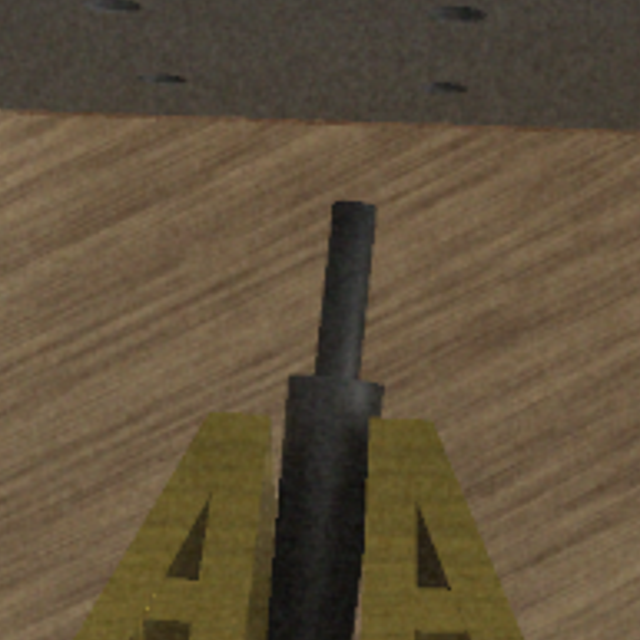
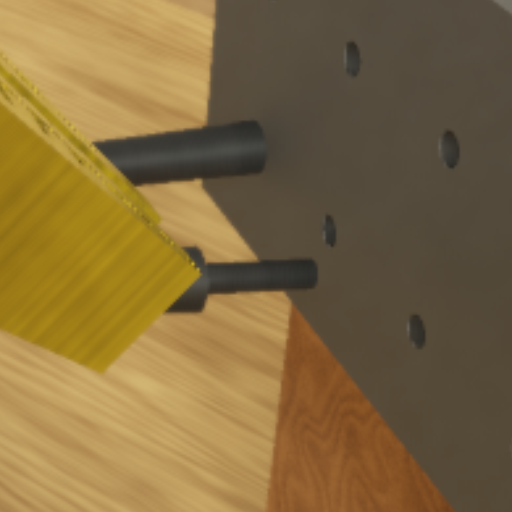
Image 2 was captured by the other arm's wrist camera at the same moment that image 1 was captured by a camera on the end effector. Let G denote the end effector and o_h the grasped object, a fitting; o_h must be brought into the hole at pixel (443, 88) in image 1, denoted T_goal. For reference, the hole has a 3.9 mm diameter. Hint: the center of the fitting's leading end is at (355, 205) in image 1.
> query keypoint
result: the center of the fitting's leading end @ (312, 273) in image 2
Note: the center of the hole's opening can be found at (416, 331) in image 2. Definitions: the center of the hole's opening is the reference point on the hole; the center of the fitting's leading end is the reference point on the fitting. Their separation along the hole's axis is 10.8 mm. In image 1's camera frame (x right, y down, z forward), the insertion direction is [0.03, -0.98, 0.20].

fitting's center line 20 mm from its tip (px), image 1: (328, 459)
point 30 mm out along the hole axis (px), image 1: (433, 450)
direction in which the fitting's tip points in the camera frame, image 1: [0.10, -0.96, 0.27]
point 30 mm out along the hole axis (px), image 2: (173, 373)
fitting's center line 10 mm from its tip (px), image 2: (230, 277)
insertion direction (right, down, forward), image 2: [0.92, -0.17, 0.35]
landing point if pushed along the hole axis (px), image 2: (395, 260)
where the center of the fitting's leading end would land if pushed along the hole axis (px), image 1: (360, 70)
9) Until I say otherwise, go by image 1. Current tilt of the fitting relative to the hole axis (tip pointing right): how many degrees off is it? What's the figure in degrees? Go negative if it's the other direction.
4
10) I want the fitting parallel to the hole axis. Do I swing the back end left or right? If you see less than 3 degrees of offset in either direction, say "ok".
right
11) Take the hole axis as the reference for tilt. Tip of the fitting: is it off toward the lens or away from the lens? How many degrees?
Away from the lens, 4°
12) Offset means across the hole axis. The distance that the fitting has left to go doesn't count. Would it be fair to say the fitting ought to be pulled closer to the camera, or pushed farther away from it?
pushed
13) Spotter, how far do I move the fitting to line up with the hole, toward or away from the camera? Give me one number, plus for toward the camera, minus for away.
-5.5 mm
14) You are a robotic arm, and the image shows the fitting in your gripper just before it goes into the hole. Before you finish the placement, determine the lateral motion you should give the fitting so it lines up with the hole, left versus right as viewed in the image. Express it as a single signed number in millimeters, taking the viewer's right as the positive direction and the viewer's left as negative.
+6.8 mm
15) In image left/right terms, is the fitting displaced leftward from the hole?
Yes
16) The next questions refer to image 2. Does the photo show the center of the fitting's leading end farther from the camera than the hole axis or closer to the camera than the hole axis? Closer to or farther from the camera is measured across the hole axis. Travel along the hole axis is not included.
farther
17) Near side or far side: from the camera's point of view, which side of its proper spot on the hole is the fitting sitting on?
Far side
